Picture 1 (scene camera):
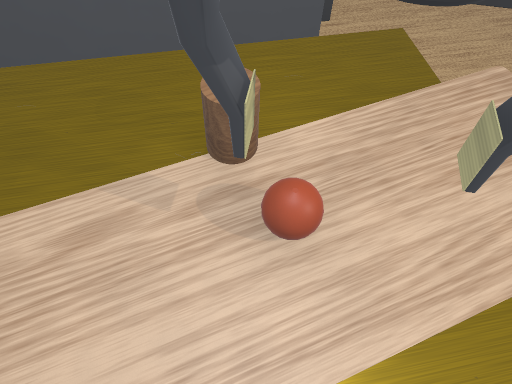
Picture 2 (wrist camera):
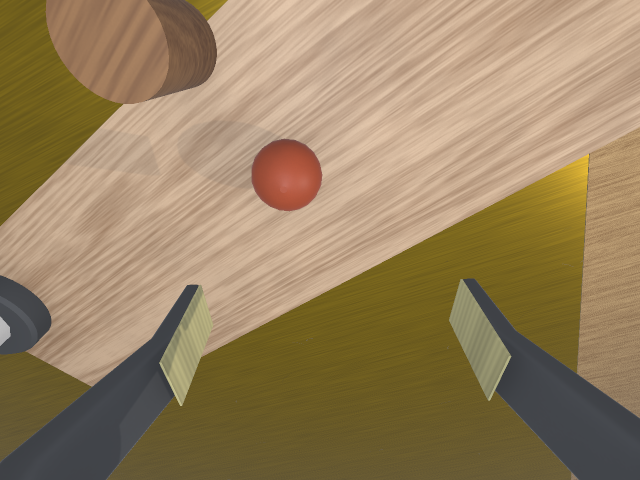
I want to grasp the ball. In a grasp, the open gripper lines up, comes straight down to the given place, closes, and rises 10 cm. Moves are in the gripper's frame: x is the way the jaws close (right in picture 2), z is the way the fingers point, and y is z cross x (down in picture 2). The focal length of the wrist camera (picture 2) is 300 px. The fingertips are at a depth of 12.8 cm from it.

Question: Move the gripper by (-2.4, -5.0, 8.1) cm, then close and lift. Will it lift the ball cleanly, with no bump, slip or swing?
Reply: No
